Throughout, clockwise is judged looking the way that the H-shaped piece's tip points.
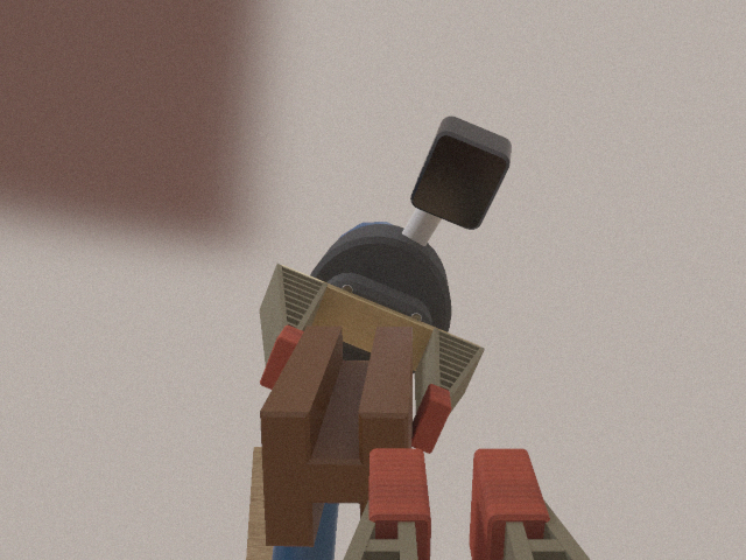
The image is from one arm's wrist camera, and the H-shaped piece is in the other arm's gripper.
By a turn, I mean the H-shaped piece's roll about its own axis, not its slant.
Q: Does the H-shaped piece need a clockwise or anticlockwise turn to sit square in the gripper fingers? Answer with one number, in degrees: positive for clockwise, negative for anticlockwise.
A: -23
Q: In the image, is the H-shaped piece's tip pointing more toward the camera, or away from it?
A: toward
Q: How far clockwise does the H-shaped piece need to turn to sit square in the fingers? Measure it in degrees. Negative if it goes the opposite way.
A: -23
